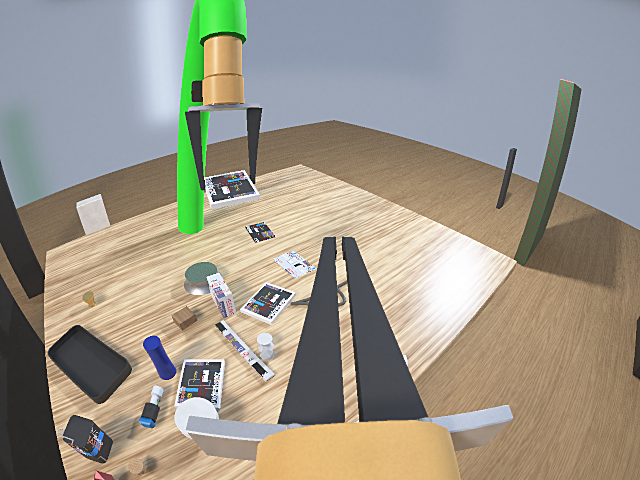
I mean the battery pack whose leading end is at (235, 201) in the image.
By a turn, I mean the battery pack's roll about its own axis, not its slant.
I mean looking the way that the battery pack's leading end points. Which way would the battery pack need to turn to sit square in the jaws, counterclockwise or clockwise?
Counterclockwise

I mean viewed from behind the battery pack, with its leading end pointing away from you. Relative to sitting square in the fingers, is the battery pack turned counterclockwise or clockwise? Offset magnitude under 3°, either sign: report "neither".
Clockwise
